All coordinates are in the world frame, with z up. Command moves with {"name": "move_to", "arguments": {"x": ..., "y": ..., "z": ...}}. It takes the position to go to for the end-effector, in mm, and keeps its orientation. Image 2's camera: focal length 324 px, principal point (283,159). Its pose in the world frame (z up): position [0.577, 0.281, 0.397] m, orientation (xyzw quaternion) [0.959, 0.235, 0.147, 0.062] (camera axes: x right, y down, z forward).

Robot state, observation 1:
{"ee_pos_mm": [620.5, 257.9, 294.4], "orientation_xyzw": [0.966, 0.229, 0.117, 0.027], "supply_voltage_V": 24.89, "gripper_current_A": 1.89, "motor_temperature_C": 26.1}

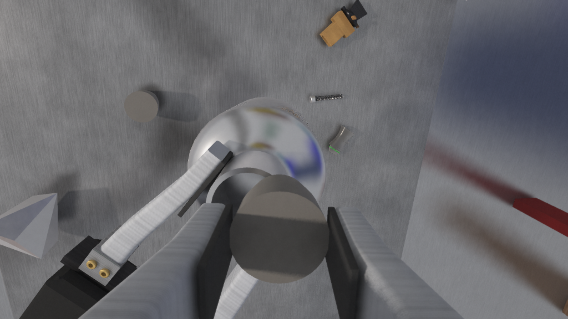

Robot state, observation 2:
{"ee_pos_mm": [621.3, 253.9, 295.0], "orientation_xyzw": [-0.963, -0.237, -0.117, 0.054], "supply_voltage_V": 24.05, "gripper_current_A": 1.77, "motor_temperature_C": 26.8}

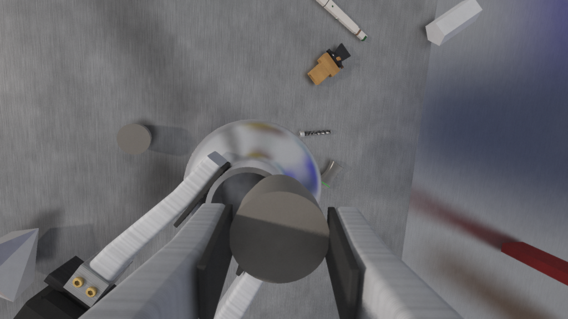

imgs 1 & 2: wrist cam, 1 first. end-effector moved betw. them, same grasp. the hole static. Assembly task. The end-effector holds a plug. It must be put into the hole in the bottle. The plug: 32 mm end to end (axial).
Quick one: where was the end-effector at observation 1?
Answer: [620.5, 257.9, 294.4]
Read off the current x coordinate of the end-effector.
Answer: 621.3 mm
